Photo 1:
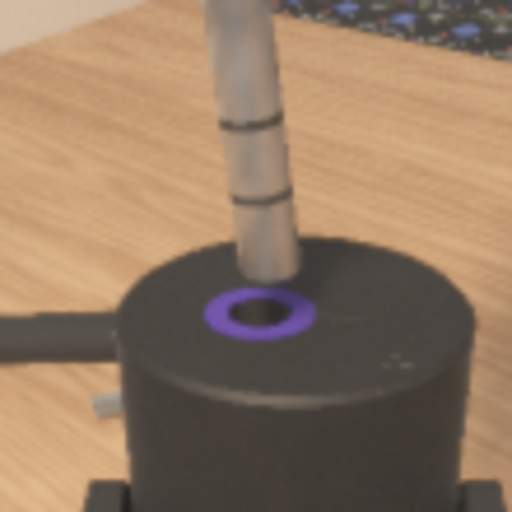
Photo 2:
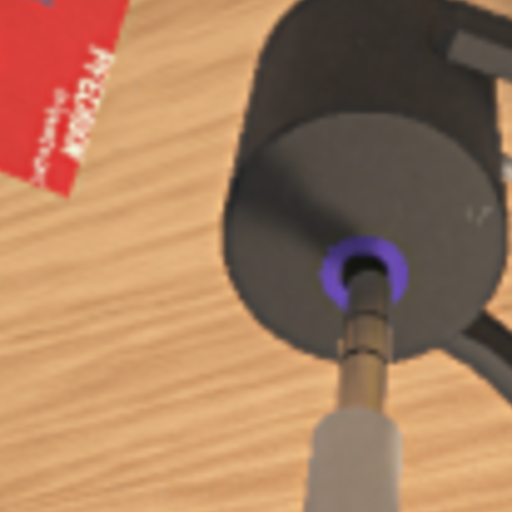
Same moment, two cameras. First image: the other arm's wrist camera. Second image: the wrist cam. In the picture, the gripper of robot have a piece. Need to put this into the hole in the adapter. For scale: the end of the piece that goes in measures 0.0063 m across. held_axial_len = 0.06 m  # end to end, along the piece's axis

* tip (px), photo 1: (272, 275)
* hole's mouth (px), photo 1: (260, 312)
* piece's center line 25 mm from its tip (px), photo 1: (239, 29)
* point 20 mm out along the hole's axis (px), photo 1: (257, 127)
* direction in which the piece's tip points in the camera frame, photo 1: [0.11, 0.78, 0.62]
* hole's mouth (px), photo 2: (364, 275)
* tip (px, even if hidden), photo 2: (371, 286)
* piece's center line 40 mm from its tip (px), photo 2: (352, 500)
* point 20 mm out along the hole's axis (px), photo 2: (359, 357)
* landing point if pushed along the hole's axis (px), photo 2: (371, 268)
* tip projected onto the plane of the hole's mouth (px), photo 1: (272, 315)

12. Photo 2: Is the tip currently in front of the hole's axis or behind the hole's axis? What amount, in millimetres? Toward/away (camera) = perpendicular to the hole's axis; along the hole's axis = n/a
in front, 1.1 mm

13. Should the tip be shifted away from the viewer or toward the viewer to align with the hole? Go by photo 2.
away

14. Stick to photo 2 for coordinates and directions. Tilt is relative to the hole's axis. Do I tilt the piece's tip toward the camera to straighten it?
No.

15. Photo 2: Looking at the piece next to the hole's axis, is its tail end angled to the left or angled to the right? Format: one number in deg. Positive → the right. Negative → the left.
-1
